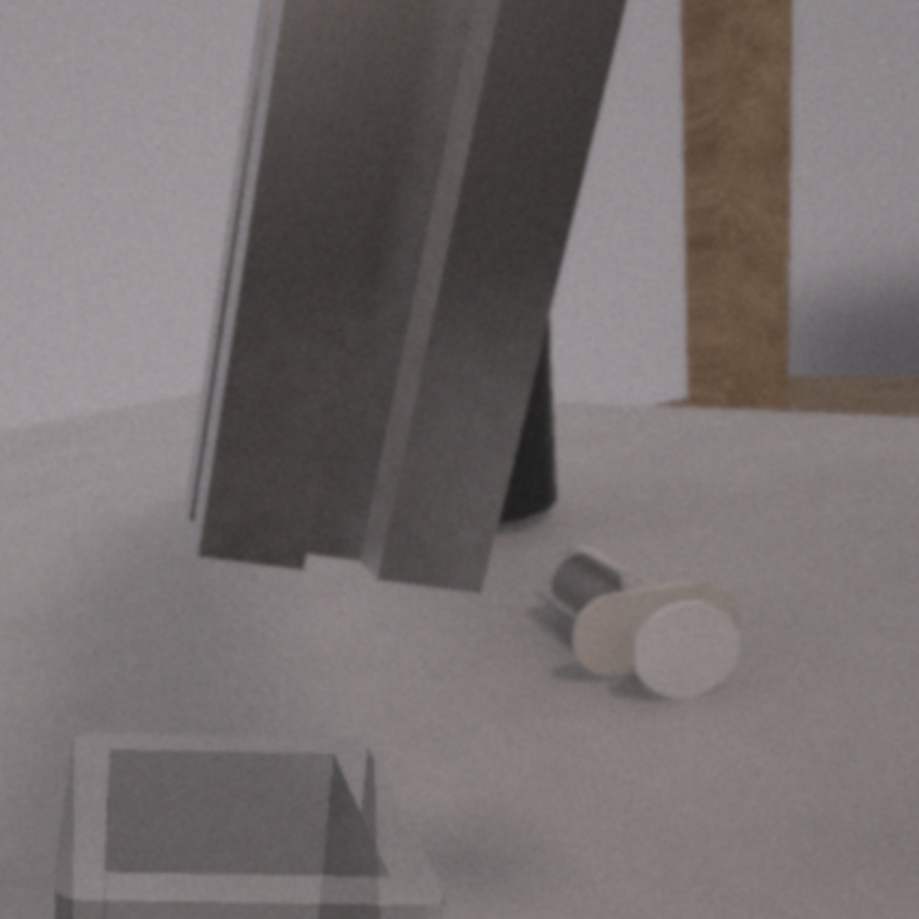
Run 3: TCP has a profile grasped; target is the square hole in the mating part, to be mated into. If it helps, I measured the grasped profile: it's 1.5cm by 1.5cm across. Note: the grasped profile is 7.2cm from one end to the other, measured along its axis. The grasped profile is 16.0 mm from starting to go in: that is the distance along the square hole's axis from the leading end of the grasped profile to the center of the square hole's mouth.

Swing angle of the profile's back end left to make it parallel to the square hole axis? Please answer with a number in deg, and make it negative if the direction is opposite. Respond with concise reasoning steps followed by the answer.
Tip at (315, 543)
20 mm back along its center line: (385, 179)
If it were straight, that would be at (345, 175)
The difference has a component of 40.3 px right
At about 19.15 px/mm, that's 40.3 / 19.15 = 2.1 mm
Its back end leans asin(2.1 / 20) = 6° that way, so its tip points left
Answer: 6
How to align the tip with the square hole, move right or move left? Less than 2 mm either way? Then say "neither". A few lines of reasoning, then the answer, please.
Tip at (315, 543), square hole at (233, 805)
Gap along the axis ≈ 16.0 mm
Pushed straight in, it lands at (295, 786)
Its miss has a component of 61.2 px right
Scale that way ≈ 16.01 px/mm
Offset = 61.2 / 16.01 = 3.8 mm
Answer: left
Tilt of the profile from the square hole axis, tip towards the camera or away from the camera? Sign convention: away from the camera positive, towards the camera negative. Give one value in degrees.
-1
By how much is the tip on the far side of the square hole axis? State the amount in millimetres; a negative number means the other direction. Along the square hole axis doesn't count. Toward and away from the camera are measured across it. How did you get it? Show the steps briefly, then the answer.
Tip at (315, 543), square hole at (233, 805)
Gap along the axis ≈ 16.0 mm
Pushed straight in, it lands at (295, 786)
Its miss has a component of 24.2 px away from the camera
Scale that way ≈ 7.38 px/mm
Offset = 24.2 / 7.38 = 3.3 mm
Answer: 3.3
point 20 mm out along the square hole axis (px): (252, 482)
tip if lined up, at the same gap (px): (248, 552)
